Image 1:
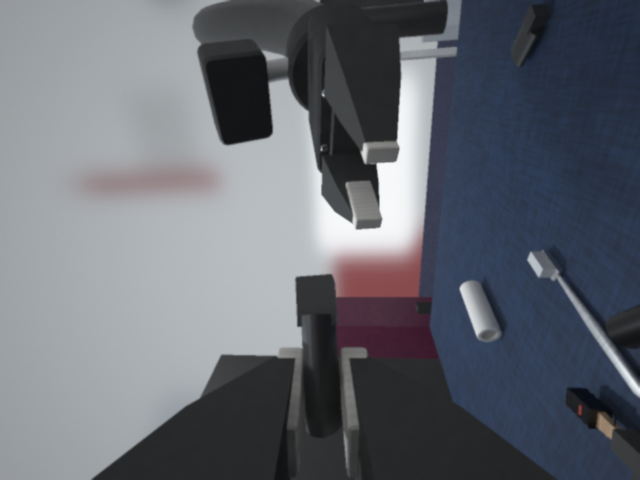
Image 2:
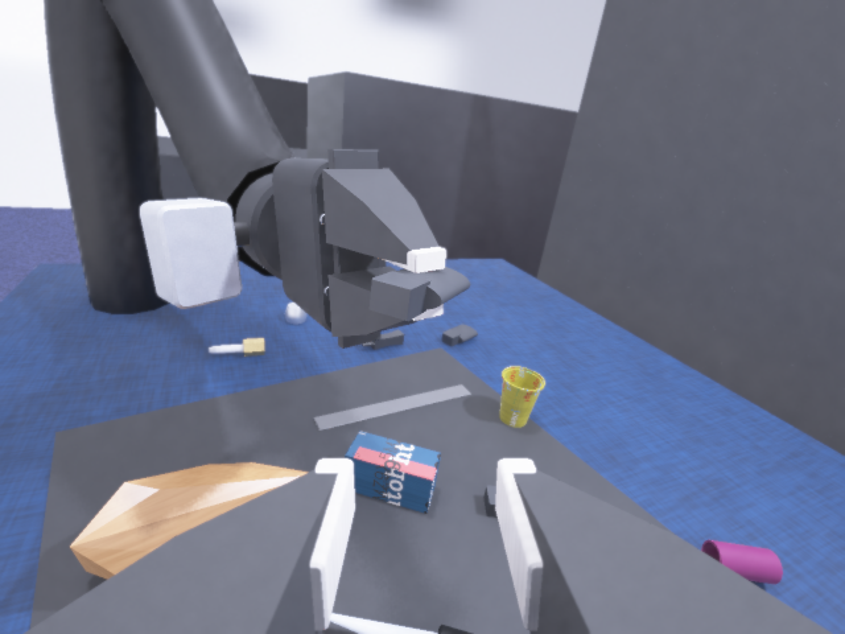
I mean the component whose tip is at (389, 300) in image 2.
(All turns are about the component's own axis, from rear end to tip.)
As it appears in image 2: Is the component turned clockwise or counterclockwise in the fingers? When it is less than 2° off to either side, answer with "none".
Clockwise
